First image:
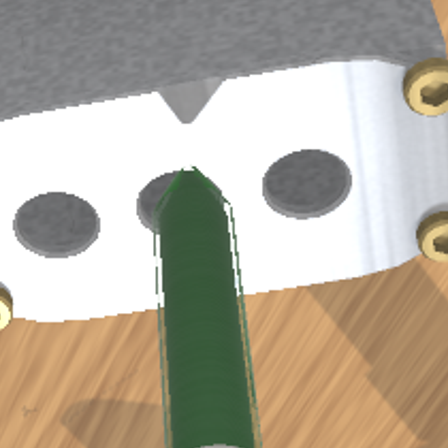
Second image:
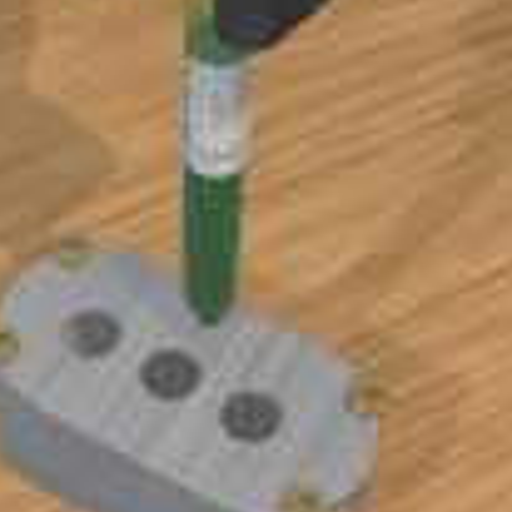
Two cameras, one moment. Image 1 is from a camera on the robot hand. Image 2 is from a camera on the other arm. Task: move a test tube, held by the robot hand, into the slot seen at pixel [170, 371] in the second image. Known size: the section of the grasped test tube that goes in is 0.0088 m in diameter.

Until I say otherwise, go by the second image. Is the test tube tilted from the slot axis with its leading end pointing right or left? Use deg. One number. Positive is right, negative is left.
0
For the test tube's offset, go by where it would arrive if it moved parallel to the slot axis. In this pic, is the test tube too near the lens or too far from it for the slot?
Too far
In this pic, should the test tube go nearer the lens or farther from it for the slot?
Nearer
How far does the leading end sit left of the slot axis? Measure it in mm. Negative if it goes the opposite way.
-6.2
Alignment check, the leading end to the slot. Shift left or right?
Left
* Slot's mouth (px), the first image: (180,205)
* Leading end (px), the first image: (188,172)
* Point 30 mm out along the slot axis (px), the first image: (195,393)
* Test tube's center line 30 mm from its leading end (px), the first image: (206,366)
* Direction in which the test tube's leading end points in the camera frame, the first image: [0.01, -0.64, 0.77]
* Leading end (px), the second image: (209,323)
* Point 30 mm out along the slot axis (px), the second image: (169,266)
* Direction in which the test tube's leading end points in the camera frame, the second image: [-0.02, 0.57, 0.82]
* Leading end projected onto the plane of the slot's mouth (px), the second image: (209,338)
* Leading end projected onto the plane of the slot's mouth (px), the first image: (186,146)
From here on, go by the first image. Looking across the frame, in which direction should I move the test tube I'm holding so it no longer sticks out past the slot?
To the left.
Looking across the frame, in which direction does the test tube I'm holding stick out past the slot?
To the right.
